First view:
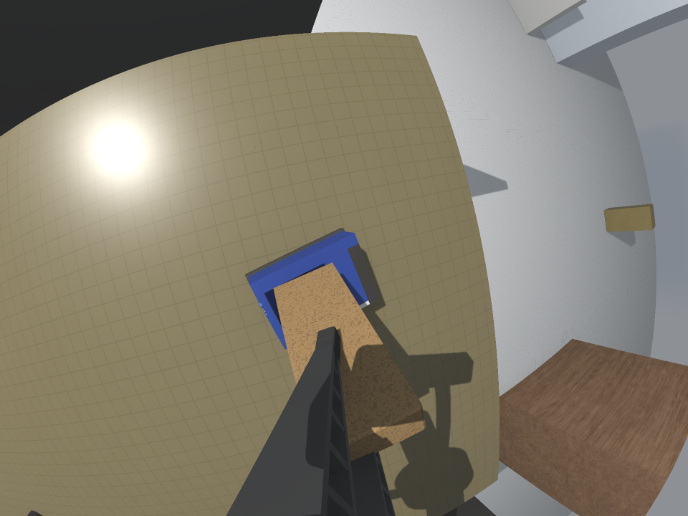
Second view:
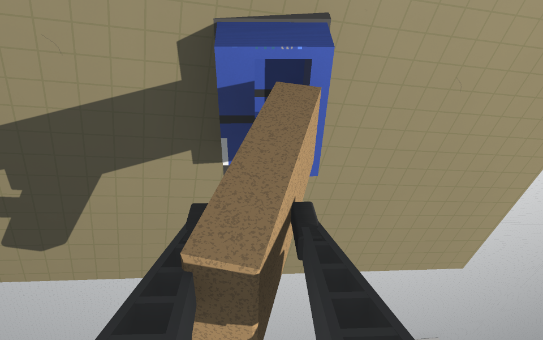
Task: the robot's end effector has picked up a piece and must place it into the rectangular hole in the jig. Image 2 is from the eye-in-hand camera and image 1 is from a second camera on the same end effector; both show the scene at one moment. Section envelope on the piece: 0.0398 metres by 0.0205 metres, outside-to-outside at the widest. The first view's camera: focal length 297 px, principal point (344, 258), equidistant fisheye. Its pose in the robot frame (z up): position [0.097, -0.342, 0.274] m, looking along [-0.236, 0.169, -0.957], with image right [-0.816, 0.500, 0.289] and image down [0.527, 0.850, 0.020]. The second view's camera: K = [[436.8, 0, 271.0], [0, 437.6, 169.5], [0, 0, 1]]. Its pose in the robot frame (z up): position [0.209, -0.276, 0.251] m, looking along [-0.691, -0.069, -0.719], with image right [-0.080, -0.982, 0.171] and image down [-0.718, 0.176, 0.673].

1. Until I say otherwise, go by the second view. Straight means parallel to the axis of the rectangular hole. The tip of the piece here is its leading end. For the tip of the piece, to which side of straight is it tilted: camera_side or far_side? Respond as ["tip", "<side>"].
["tip", "far_side"]

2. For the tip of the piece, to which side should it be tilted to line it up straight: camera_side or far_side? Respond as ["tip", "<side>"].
["tip", "camera_side"]

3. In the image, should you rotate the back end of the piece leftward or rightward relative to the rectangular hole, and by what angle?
Rightward, 14°

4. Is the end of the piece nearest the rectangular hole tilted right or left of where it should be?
right

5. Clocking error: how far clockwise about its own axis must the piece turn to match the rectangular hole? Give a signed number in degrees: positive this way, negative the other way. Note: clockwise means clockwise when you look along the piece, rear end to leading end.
0

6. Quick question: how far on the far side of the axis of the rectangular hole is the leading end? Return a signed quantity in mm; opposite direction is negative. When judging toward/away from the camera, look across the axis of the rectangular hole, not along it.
5.5

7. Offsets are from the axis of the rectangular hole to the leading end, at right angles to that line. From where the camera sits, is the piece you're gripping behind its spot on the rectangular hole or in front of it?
Behind
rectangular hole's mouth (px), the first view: (302, 294)
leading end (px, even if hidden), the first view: (308, 287)
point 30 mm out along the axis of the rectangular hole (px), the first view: (313, 307)
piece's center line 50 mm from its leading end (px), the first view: (329, 337)
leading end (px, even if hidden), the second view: (296, 122)
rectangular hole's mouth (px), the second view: (281, 101)
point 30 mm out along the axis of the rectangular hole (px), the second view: (285, 140)
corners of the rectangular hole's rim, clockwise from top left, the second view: (254, 58), (312, 58), (304, 137), (254, 138)
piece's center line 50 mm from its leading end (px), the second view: (272, 183)
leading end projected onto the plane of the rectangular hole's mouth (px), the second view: (294, 109)
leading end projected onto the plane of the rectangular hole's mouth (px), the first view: (304, 283)
